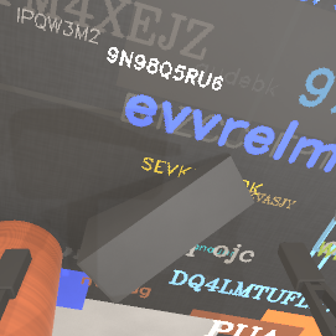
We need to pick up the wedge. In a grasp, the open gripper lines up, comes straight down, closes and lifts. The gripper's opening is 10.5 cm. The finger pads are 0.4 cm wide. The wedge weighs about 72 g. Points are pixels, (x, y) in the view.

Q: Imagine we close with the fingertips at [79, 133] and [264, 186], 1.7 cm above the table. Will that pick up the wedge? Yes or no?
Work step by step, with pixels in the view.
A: Way in: clear.
Between the pads: nothing. They close 1.1 cm short of it.
Answer: No
